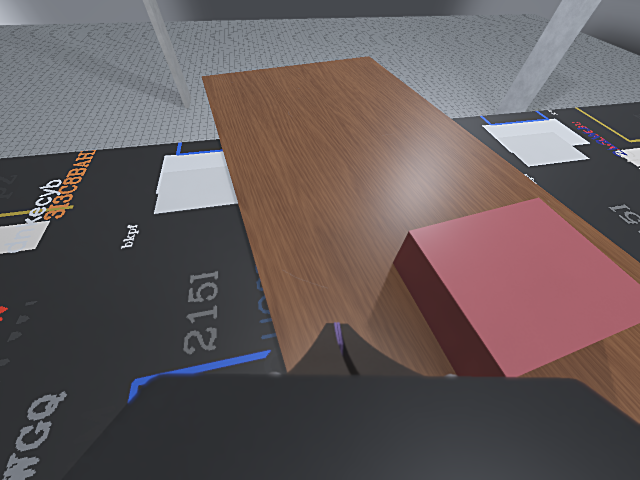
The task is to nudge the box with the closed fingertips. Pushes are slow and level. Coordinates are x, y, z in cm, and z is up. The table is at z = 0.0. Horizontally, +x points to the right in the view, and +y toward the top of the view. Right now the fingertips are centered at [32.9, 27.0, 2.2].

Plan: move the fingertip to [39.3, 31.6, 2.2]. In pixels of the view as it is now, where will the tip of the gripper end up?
[453, 243]

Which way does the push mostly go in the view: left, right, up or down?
right

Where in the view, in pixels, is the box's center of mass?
[506, 282]

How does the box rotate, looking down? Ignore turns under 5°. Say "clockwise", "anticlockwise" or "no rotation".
clockwise
